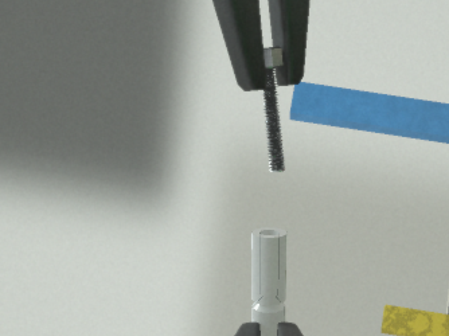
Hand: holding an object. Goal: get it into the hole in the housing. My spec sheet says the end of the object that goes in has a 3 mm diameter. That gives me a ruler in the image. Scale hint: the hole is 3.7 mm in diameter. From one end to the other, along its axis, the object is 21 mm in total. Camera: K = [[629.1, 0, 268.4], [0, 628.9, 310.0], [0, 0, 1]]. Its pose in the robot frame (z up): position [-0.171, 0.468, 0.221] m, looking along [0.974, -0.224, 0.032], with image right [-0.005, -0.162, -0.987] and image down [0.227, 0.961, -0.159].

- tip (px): [277, 170]
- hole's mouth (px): [269, 232]
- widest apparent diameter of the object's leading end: 16 px
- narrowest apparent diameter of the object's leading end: 3 px
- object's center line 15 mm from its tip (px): [269, 83]
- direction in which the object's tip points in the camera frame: [0.10, 0.92, 0.37]
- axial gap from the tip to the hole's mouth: 11 mm
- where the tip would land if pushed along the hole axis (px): [277, 230]
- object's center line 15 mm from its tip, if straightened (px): [278, 83]
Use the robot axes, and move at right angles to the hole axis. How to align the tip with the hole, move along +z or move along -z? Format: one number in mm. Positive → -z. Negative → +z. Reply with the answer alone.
-1
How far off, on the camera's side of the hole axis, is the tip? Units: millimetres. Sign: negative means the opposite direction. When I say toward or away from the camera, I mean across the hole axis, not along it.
-1
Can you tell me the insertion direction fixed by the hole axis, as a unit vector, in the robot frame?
[0.60, 0.79, -0.13]
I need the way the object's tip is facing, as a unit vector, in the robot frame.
[0.57, 0.79, -0.24]
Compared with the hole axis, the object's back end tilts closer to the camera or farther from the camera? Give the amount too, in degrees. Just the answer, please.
2 deg farther
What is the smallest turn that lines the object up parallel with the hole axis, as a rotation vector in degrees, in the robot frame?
[5, -4, -2]
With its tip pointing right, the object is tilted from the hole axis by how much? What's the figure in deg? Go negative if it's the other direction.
+6
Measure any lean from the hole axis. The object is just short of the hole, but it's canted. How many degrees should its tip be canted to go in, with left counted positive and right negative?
+6°
